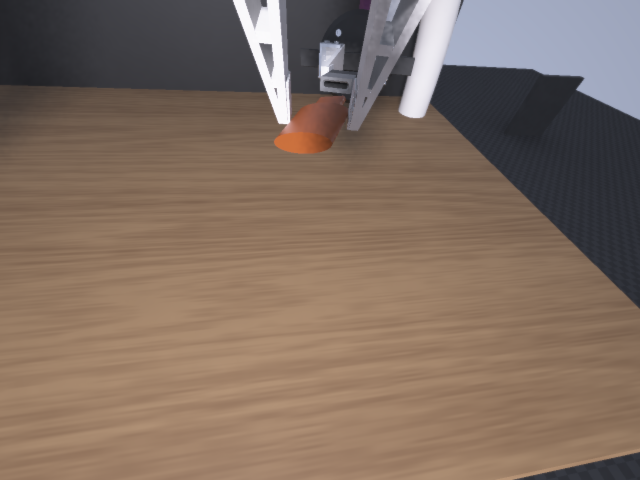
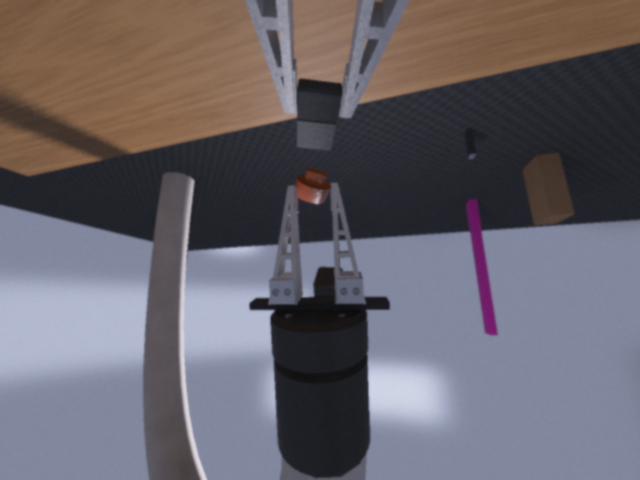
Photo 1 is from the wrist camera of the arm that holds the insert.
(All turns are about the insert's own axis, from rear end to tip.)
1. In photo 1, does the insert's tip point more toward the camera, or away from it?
Away
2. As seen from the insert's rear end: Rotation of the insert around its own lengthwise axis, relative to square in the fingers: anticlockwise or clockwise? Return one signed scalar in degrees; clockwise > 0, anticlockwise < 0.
-14
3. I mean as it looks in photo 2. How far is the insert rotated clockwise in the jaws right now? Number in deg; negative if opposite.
14
